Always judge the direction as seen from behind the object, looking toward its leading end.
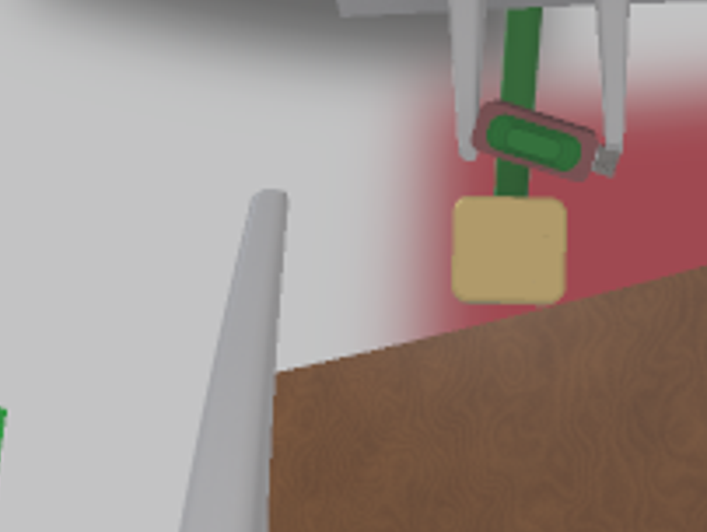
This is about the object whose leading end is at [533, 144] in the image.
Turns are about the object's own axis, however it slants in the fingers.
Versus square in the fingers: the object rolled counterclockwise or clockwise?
counterclockwise
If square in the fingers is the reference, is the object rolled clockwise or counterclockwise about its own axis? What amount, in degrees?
counterclockwise, 20°
